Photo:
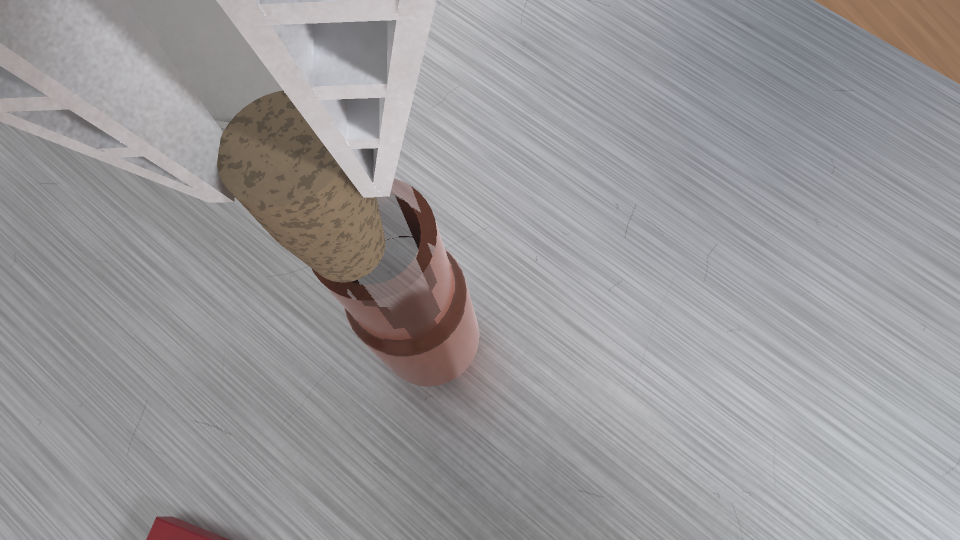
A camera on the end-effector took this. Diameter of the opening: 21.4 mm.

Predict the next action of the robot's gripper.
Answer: Tilt the gripped plug's rear end 3° right and 6° down in the image, pivoting on its tip. Shift the gripped plug 3.4 mm right and 4.3 mm up in the image. Then push it straight in.

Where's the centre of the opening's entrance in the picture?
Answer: [370, 236]

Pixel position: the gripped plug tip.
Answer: [347, 246]

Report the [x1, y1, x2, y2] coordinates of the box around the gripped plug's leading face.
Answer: [309, 212, 385, 282]

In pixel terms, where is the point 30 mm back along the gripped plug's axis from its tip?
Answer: [298, 169]

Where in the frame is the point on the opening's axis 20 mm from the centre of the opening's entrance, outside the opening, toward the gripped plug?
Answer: [348, 199]

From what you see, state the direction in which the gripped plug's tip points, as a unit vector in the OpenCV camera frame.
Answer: [0.11, 0.40, 0.91]

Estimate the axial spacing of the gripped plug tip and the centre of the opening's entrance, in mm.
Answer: 5.9 mm

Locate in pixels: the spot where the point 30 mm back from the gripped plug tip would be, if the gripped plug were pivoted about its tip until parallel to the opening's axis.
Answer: [304, 186]

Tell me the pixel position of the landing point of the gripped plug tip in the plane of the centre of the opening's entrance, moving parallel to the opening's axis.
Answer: [353, 255]
